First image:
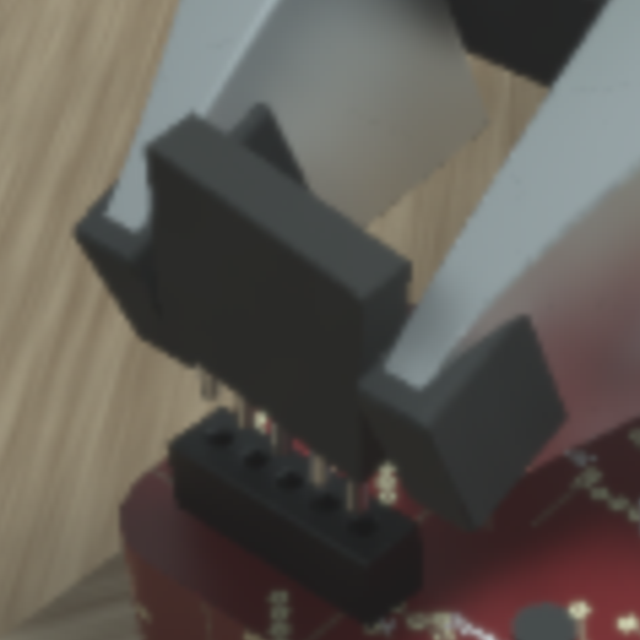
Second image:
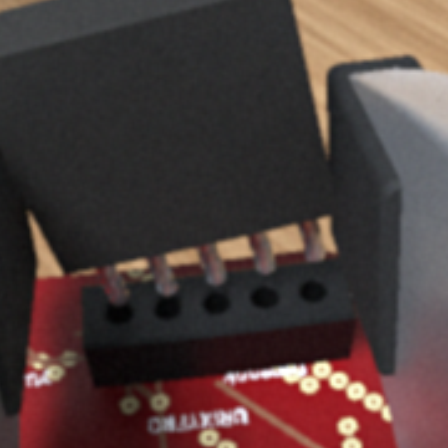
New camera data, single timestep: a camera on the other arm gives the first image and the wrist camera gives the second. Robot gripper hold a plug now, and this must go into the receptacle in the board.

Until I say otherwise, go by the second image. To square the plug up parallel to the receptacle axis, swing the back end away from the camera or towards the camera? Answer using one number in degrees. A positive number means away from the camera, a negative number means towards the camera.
-5

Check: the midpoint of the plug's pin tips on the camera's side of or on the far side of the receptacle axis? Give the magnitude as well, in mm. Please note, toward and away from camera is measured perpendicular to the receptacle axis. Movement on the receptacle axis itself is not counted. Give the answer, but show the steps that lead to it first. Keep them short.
The second image: tip at (217, 276), receptacle at (216, 301)
The first image: tip at (282, 448), receptacle at (289, 479)
Let g be the gap along the axis, d the offset away from the second image's camera, and s the offset to the right in the second image
s ≈ 0.2 mm
In the second image it looks 2.5 mm out along the axis: 0.53 g + 0.85 d = 2.5
In the first image it looks 3.2 mm out along the axis: 0.74 g - 0.42 d + 0.53 s = 3.2
Solving: g = 4.3 mm, d = 0.2 mm
=> 0.2 mm to the far side

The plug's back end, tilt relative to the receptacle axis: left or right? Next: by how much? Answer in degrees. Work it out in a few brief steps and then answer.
Tip at (217, 276)
30 mm back along its center line: (133, 52)
If it were straight, that would be at (202, 62)
The difference has a component of 68.7 px left
At about 12.62 px/mm, that's 68.7 / 12.62 = 5.4 mm
Its back end leans asin(5.4 / 30) = 10° that way, so its tip points right
=> 10° left

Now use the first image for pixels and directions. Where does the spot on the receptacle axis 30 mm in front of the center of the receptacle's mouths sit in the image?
(262, 238)

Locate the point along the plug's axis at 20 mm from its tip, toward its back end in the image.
(278, 315)

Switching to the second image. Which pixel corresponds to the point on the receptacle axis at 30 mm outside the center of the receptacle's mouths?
(202, 102)

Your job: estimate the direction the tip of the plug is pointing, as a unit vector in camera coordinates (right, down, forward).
[0.26, 0.79, 0.56]

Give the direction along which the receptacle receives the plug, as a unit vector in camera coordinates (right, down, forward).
[0.08, 0.77, 0.64]

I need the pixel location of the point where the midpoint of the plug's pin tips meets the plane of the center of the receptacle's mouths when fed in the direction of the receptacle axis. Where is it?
(218, 299)

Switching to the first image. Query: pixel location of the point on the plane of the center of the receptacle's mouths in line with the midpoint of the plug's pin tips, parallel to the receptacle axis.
(286, 479)
